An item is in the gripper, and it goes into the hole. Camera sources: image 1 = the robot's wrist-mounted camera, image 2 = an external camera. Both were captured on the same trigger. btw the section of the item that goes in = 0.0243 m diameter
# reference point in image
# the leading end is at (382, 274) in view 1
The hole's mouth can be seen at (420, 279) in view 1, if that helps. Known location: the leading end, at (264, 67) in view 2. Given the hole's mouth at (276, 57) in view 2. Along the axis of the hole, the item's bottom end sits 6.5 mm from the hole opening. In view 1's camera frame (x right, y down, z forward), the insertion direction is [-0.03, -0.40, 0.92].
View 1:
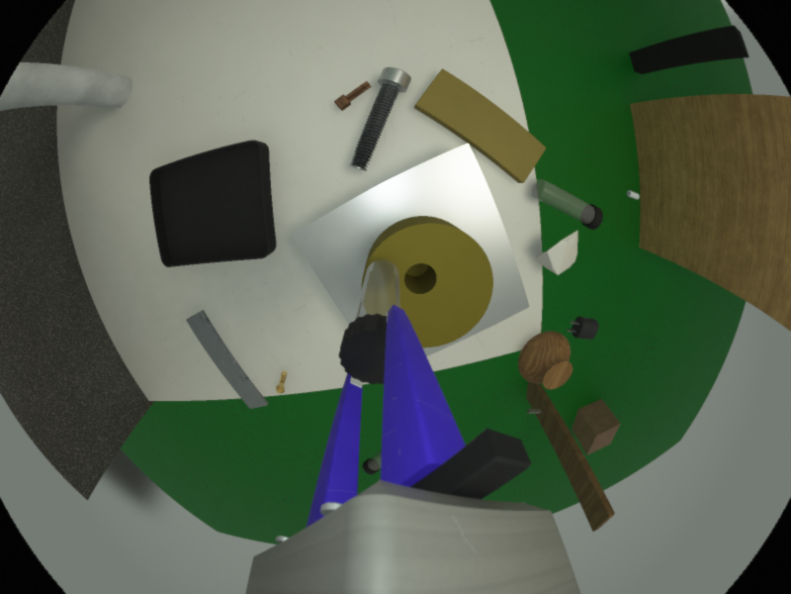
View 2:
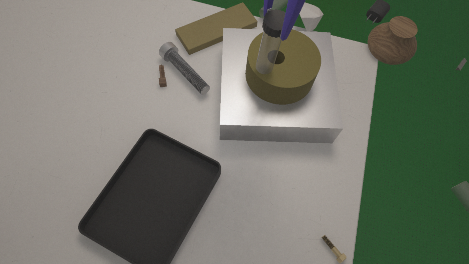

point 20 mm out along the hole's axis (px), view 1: (423, 288)
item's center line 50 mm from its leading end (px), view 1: (379, 307)
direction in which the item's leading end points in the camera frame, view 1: [0.00, -0.44, 0.90]
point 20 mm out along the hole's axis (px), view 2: (278, 48)
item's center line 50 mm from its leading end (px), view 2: (270, 45)
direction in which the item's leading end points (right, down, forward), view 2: [-0.07, 0.39, 0.92]
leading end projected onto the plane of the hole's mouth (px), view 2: (263, 69)
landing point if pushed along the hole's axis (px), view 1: (382, 272)
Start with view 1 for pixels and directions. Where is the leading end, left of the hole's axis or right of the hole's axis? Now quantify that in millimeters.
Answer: left, 27.7 mm
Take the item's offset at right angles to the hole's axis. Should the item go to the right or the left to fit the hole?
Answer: It should go to the right.
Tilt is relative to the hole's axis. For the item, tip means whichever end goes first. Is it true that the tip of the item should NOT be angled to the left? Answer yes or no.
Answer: no
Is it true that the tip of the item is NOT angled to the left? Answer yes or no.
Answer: yes
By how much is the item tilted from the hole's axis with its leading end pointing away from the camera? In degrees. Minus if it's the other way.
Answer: -2
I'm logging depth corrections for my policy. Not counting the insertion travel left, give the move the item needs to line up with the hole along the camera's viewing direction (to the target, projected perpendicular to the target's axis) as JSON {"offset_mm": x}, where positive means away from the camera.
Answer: {"offset_mm": 10.4}
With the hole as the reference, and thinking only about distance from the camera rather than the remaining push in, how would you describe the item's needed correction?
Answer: Further from the camera
